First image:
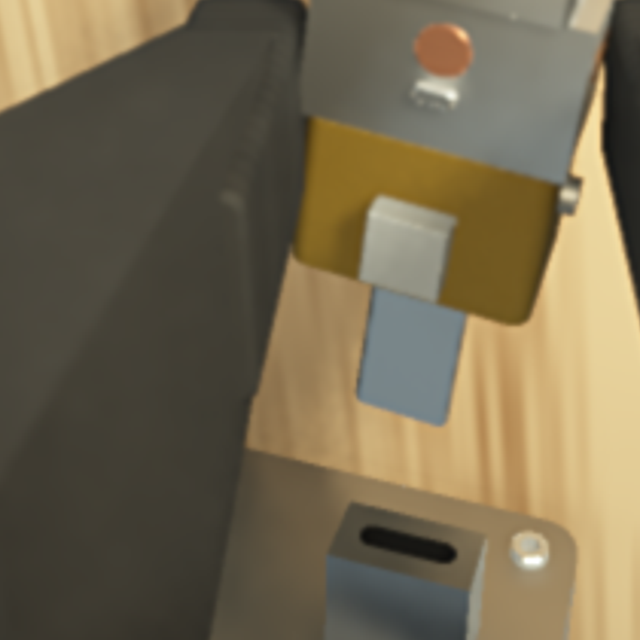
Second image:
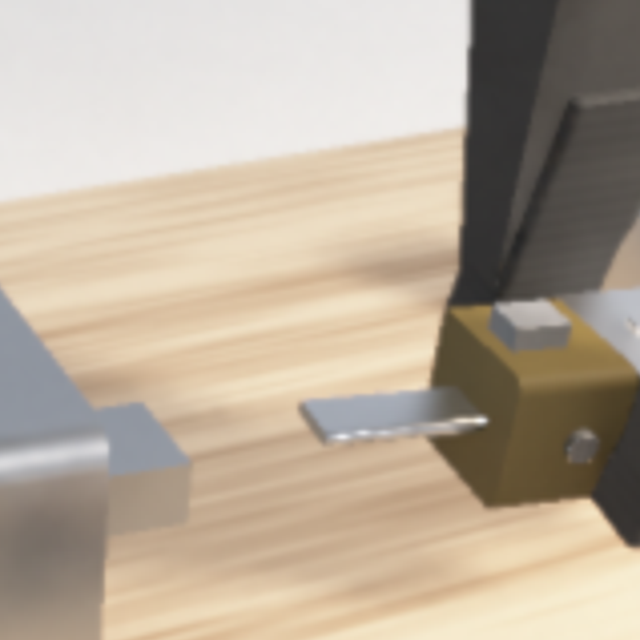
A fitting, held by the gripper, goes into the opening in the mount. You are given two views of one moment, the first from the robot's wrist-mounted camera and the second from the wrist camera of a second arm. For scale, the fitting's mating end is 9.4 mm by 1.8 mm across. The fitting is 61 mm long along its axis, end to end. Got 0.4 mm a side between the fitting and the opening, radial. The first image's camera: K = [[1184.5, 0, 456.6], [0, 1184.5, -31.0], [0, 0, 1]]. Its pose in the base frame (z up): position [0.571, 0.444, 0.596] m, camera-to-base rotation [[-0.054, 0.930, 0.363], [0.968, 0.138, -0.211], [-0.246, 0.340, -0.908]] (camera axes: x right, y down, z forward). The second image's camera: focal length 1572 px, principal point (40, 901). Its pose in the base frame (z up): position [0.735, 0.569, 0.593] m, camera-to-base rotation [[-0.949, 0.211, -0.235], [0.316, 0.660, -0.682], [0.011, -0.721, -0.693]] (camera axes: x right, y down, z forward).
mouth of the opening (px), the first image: (407, 544)
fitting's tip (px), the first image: (401, 408)
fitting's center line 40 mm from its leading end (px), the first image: (465, 33)
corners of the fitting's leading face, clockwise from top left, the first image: (361, 389), (447, 416), (442, 428), (355, 400)
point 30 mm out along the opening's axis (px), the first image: (420, 300)
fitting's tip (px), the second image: (312, 423)
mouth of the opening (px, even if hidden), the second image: (164, 461)
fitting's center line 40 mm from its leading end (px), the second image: (631, 393)
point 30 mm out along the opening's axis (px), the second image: (405, 424)
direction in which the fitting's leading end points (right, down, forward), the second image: [-0.97, 0.14, -0.17]
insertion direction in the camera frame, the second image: [-0.95, 0.21, -0.24]
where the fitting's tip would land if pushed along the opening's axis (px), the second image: (162, 446)
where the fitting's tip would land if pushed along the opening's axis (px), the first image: (394, 553)
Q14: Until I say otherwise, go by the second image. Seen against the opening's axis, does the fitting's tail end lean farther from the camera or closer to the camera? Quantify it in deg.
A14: closer, 5°
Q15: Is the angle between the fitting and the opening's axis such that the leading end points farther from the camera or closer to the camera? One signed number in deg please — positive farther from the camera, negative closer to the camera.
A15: 5
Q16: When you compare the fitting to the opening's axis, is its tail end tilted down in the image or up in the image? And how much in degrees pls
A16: down, 3°
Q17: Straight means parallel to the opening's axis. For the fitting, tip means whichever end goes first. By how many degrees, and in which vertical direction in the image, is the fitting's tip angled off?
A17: 3° up
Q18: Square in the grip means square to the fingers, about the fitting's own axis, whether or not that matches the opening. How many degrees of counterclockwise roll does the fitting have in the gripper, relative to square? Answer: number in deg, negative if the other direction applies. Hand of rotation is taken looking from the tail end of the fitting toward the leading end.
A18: -15
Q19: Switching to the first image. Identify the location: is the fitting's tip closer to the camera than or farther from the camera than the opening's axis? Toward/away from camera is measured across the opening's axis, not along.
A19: closer
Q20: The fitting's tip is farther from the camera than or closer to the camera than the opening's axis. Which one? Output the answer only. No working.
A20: closer
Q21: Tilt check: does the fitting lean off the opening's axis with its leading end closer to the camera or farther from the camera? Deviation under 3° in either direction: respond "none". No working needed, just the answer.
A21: none
